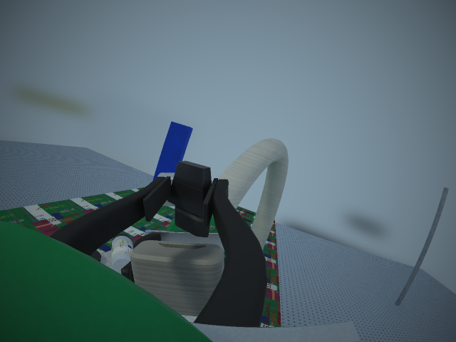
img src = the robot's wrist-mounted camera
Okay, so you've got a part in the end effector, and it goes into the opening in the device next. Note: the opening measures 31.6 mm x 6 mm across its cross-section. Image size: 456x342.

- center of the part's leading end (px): (187, 229)
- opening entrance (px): (180, 246)
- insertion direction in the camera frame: [0.00, 0.99, 0.11]
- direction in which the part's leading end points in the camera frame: [-0.14, 0.97, 0.21]
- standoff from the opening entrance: 11.4 mm
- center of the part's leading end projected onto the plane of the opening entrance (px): (188, 246)
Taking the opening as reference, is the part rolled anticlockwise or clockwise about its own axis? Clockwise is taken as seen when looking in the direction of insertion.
clockwise
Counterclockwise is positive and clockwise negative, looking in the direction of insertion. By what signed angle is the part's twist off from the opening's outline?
-30.6°
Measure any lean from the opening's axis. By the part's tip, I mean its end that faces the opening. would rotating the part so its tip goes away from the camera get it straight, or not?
no
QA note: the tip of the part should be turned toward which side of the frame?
Right
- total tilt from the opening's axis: 9.9°
